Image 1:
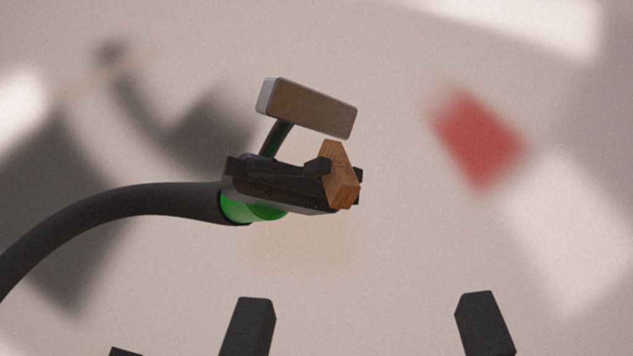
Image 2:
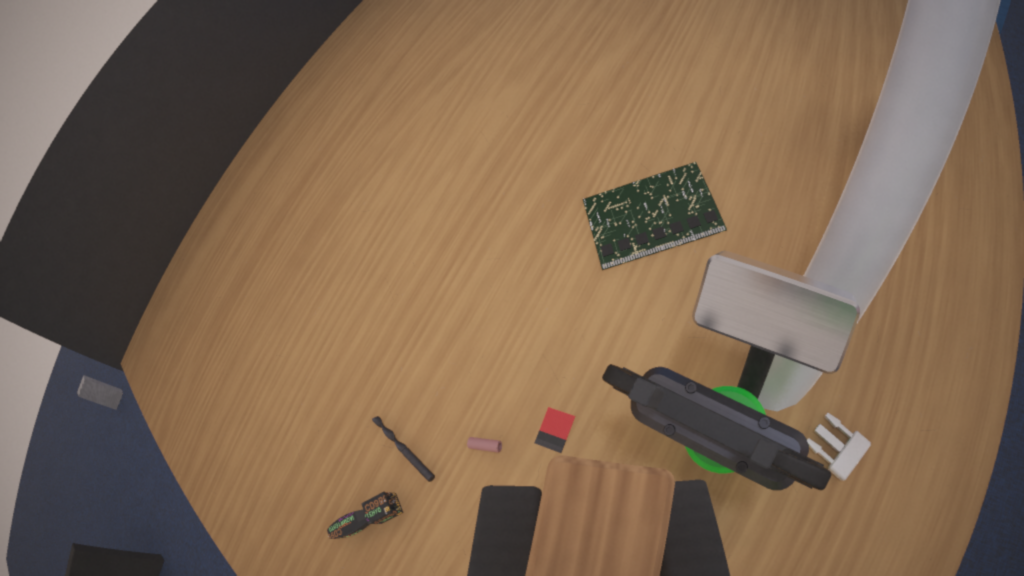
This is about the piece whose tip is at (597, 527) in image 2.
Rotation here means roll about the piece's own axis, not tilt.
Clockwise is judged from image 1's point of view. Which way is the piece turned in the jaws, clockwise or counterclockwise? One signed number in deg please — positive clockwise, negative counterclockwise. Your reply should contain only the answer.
-10
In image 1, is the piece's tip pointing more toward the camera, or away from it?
toward
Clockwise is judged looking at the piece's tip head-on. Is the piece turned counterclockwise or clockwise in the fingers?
counterclockwise
